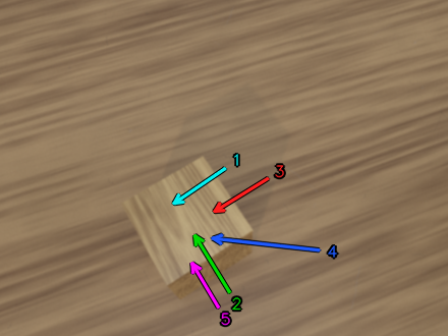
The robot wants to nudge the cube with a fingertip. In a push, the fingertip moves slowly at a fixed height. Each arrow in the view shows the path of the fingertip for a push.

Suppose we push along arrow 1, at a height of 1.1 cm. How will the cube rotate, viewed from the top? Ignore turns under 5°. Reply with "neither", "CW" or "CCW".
CCW
